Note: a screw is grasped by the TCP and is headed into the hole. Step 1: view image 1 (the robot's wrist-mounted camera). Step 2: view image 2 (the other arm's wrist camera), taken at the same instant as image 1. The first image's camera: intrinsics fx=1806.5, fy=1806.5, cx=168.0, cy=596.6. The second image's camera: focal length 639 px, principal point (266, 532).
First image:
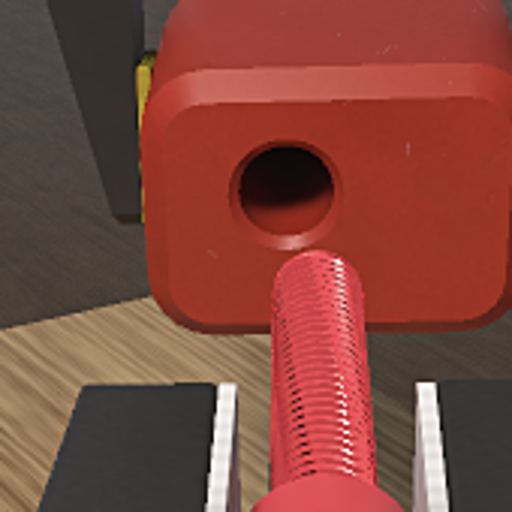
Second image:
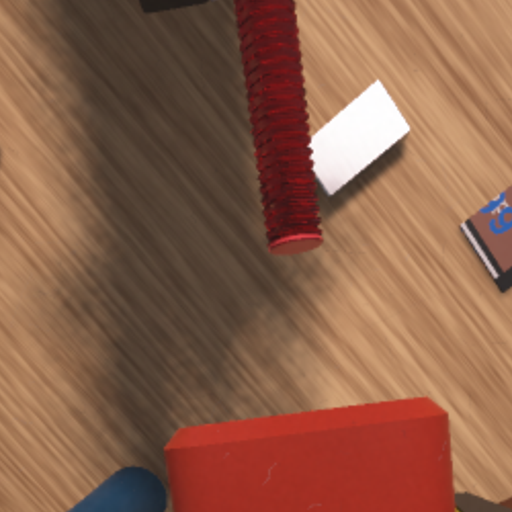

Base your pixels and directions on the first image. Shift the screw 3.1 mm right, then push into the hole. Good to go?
Not yet. That move goes the wrong way. Shift the screw 3.1 mm left. Then push it straight in.
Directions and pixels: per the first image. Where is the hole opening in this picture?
(286, 195)
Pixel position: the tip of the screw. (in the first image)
(316, 290)
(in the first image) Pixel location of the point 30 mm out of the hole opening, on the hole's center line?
(279, 329)
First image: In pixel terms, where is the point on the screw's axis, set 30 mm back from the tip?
(322, 457)
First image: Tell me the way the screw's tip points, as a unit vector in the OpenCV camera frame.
[0.05, -0.56, 0.83]
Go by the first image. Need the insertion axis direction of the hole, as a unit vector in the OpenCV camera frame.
[0.07, -0.56, 0.82]
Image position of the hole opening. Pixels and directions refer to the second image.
(335, 408)
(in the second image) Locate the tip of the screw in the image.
(295, 247)
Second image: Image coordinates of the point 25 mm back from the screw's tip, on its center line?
(269, 45)
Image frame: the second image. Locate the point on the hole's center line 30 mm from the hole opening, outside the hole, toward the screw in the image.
(312, 183)
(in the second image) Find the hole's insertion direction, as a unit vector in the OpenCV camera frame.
[0.13, 0.98, 0.18]
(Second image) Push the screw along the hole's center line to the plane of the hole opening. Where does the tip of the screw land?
(314, 410)
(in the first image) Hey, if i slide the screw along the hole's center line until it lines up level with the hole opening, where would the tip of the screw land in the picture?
(317, 194)
